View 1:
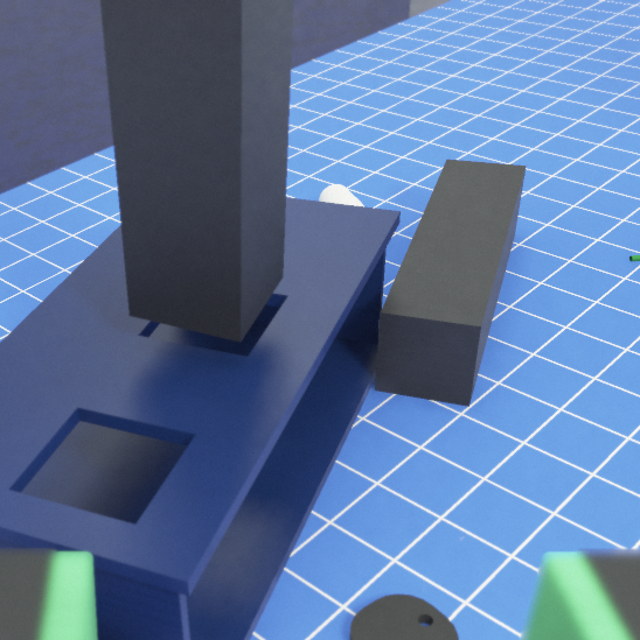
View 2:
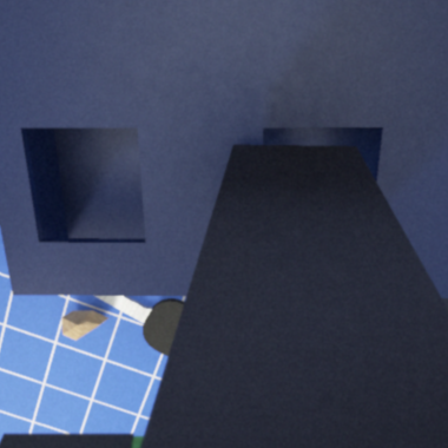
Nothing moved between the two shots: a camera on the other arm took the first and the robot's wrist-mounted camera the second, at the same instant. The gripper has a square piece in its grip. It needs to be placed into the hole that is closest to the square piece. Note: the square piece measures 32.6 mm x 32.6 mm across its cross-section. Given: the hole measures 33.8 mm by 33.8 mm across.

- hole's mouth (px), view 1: [214, 315]
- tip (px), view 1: [207, 296]
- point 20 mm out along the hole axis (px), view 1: [211, 254]
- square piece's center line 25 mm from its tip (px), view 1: [205, 216]
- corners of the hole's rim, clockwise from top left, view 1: [185, 278], [288, 295], [247, 356], [137, 335]
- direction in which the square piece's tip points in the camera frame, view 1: [0.05, 0.74, 0.67]
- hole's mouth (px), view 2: [318, 188]
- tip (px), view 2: [290, 205]
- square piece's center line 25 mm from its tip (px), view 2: [293, 236]
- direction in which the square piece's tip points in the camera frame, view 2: [0.08, -0.51, 0.85]
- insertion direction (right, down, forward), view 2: [0.03, -0.47, 0.88]
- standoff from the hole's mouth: 12.0 mm
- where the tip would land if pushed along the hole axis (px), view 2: [288, 195]
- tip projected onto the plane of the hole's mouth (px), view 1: [209, 332]
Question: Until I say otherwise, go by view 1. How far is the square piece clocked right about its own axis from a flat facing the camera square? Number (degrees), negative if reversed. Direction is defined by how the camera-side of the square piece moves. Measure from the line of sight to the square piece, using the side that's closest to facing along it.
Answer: -24
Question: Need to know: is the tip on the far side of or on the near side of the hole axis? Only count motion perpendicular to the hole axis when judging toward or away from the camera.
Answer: near side
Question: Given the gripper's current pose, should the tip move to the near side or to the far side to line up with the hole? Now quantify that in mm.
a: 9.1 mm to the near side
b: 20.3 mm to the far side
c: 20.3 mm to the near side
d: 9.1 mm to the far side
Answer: d
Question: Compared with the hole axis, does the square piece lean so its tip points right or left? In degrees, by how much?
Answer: 2° left
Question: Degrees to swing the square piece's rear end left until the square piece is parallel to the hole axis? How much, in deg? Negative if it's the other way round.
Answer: 2
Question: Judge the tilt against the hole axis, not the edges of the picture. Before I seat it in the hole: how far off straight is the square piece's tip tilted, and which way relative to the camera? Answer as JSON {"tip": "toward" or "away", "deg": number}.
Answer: {"tip": "away", "deg": 4}
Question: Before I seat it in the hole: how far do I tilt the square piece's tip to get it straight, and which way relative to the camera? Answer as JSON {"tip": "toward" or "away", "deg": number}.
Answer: {"tip": "toward", "deg": 4}
